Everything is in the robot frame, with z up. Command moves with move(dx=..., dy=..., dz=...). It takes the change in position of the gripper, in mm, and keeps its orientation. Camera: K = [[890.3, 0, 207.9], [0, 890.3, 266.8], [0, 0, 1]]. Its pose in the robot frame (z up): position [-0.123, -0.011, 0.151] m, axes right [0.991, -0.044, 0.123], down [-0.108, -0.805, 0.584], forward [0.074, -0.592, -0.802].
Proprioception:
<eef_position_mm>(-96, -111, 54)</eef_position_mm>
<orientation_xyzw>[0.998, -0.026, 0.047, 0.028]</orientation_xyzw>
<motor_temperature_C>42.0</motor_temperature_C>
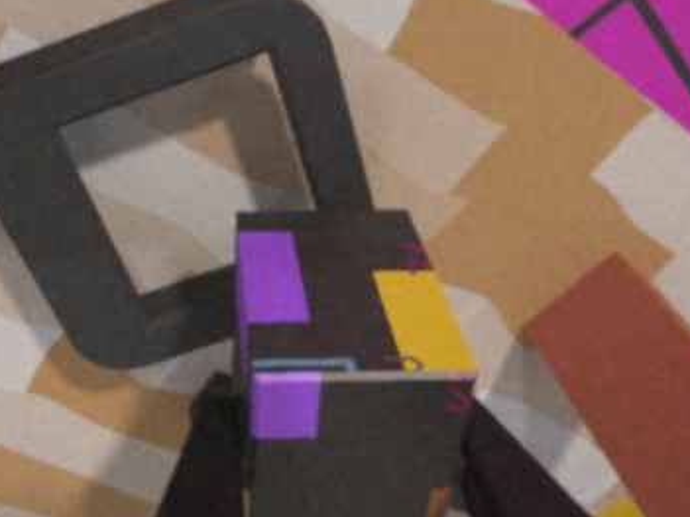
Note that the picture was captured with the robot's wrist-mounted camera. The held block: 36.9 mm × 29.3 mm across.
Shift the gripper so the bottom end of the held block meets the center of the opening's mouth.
move(dx=-18, dy=17, dz=-9)
